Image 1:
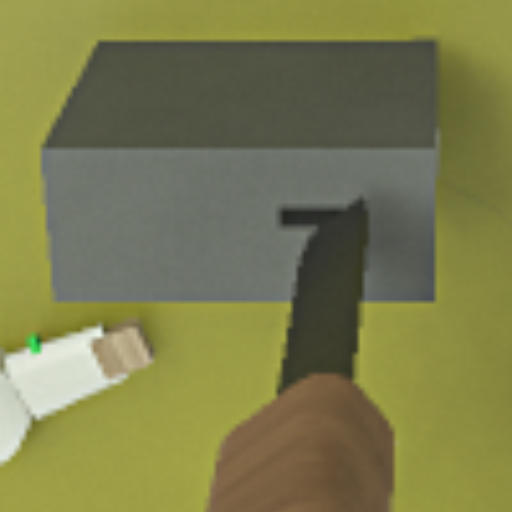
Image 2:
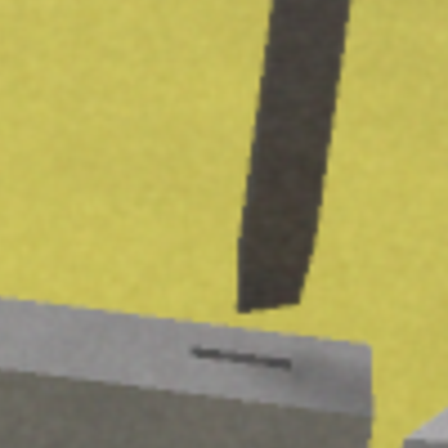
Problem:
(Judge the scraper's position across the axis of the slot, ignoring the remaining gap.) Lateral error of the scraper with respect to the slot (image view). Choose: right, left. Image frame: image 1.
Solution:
Right

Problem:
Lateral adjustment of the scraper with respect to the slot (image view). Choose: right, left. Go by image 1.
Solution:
Left

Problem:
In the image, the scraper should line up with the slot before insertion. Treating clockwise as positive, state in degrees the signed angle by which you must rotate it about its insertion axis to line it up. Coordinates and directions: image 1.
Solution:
+38°

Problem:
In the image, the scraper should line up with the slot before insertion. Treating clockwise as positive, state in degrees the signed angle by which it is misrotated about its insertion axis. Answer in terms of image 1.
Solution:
-38°

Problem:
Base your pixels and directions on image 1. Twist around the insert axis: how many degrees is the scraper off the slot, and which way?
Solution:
38°, counterclockwise

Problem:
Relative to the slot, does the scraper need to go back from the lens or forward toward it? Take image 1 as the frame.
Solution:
Back from the lens, 2 mm.

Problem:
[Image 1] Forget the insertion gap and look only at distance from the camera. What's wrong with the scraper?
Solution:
Too close to the camera.

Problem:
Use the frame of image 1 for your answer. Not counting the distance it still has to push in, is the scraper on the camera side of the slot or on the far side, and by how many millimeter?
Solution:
On the camera side, 2 mm.
